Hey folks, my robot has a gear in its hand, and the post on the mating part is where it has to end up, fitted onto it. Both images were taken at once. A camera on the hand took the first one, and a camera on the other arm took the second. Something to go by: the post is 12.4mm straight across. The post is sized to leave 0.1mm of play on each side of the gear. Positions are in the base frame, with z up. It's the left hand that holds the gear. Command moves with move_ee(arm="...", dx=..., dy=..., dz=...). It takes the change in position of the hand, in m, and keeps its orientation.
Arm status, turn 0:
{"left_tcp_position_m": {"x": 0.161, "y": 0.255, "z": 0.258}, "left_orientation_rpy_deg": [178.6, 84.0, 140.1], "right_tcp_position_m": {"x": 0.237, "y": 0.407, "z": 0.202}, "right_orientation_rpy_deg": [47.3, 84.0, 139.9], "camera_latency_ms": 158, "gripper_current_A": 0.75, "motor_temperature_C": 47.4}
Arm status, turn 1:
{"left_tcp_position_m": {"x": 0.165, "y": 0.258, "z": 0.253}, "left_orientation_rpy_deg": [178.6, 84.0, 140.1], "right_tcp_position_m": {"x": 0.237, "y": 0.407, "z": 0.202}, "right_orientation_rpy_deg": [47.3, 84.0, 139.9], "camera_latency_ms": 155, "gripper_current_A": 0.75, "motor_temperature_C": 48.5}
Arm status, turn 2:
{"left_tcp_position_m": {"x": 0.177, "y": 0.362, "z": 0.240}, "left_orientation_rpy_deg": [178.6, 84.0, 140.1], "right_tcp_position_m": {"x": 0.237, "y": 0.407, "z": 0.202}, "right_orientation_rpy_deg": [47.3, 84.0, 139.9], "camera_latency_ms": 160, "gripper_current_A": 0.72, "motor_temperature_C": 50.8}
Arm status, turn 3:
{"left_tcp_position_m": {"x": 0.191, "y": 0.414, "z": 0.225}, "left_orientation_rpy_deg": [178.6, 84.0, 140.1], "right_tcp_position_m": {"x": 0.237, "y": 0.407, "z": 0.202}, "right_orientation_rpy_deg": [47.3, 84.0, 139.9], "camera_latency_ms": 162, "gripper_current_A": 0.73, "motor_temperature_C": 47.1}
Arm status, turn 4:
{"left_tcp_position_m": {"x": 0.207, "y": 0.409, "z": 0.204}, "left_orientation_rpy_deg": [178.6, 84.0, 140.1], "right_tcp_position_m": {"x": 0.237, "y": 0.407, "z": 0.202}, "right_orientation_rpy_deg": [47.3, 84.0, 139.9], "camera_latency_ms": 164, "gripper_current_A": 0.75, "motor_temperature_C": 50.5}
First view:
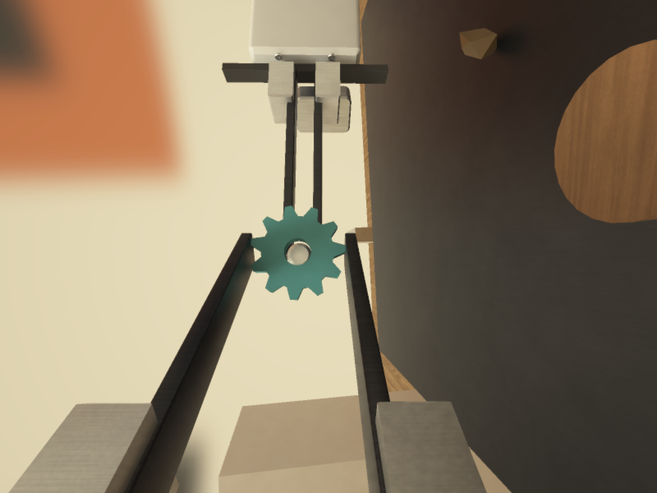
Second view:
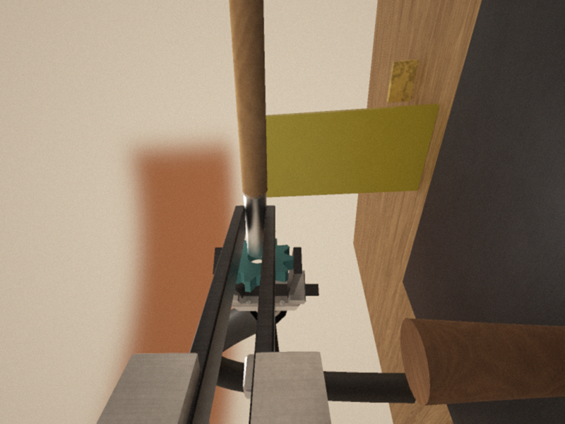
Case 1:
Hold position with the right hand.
move_ee(arm="right", dx=0.000, dy=0.000, dz=0.000)
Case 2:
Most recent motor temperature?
50.5 C
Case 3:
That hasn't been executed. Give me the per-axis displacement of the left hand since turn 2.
{"x": 0.030, "y": 0.047, "z": -0.036}
